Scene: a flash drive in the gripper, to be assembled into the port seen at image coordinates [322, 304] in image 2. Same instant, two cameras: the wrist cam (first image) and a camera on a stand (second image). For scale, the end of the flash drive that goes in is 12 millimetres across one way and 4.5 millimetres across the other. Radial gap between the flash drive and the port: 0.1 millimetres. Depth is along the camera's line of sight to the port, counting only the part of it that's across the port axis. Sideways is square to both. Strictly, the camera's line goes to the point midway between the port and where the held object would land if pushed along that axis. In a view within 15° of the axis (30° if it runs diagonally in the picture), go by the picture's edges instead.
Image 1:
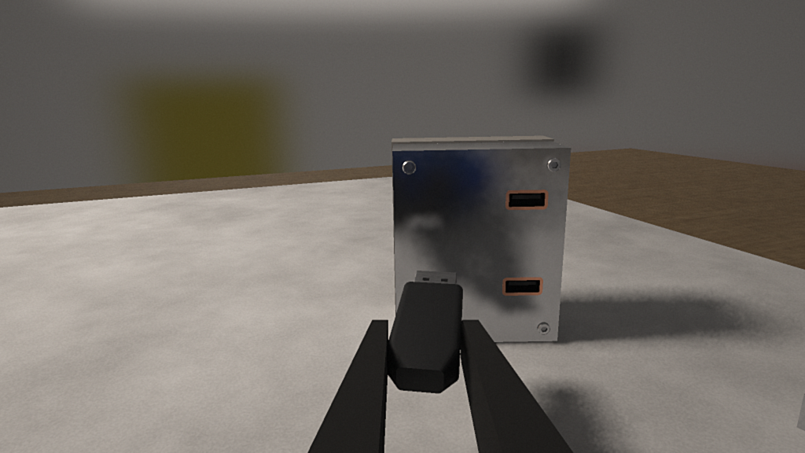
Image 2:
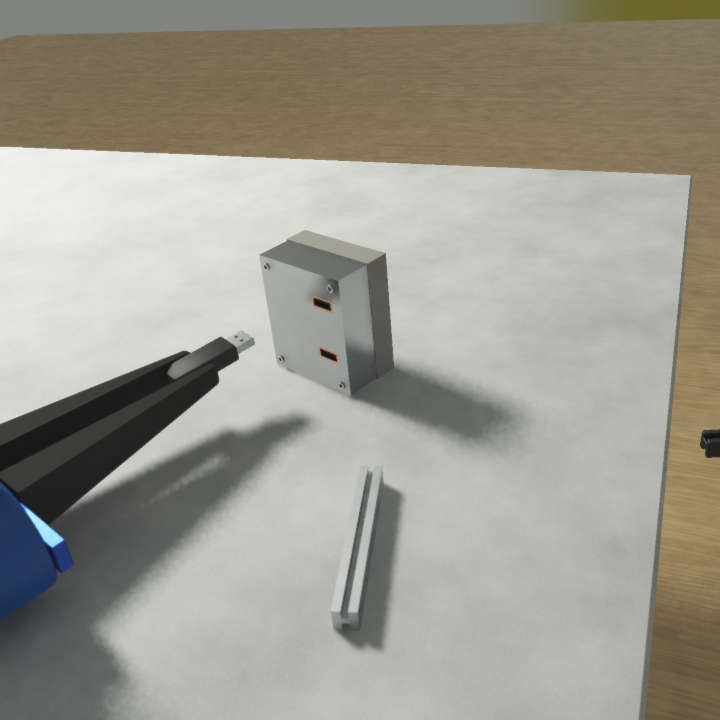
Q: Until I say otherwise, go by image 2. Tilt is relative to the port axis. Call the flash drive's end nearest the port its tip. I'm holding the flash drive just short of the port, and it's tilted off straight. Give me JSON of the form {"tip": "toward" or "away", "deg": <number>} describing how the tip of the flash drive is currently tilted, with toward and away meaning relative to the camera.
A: {"tip": "toward", "deg": 9.4}
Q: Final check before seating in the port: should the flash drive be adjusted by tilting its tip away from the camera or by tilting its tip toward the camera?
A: It should be adjusted by tilting its tip 9.4° away from the camera.
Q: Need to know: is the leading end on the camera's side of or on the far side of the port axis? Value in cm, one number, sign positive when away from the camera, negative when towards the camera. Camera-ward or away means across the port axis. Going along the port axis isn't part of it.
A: 3.66
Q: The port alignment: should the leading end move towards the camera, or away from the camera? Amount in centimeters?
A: Towards, 3.66 cm
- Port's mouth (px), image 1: (526, 199)
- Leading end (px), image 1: (436, 278)
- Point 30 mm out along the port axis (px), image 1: (552, 222)
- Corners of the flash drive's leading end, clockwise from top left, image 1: (416, 270), (456, 272), (456, 285), (416, 283)
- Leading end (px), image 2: (248, 337)
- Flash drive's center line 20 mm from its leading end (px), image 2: (217, 354)
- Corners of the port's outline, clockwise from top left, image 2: (313, 297), (330, 303), (331, 311), (314, 305)
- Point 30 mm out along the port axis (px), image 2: (281, 328)
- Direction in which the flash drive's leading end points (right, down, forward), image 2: [0.75, -0.47, 0.47]
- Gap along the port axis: 2.66 cm
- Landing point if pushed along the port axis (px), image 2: (283, 316)
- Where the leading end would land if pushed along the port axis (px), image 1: (431, 250)
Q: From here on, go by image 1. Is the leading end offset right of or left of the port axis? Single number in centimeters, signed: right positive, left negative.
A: -3.69
